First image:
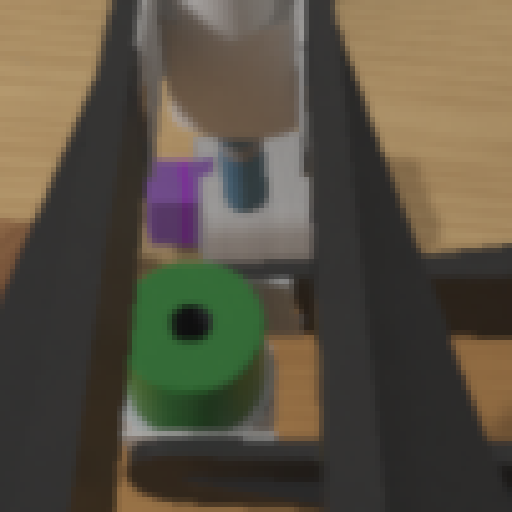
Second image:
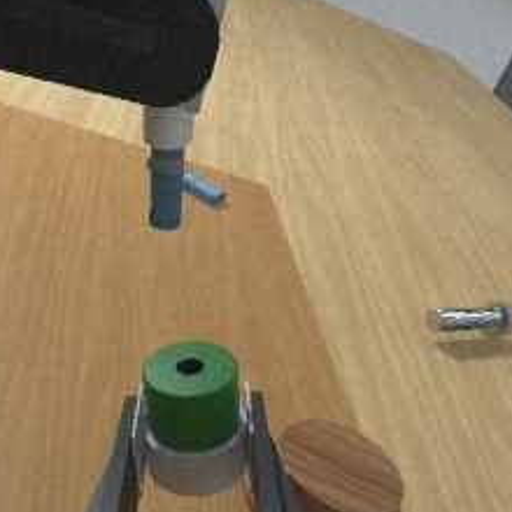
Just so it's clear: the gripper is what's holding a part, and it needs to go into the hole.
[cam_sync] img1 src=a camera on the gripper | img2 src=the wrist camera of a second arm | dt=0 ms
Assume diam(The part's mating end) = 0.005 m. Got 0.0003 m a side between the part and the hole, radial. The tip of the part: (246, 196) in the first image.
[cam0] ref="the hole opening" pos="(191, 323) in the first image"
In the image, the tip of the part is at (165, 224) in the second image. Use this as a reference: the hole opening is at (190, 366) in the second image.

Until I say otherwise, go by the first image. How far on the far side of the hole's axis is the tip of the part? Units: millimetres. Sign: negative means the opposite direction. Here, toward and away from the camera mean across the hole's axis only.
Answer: -3
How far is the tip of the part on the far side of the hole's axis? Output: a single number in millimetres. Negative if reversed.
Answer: -3
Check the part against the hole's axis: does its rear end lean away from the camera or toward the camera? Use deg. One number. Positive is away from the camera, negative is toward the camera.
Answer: 7.7
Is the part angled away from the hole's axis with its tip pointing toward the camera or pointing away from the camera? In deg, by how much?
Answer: toward, 7.7°
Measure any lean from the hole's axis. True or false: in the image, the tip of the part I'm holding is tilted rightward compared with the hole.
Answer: True
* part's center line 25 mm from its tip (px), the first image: (227, 31)
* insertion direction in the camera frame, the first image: [0.01, 0.64, 0.76]
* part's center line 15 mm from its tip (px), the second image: (168, 123)
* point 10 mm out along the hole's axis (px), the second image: (186, 323)
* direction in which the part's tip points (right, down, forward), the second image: [-0.09, 0.81, 0.57]
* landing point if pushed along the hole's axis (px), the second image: (181, 390)
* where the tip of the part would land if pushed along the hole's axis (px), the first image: (249, 338)
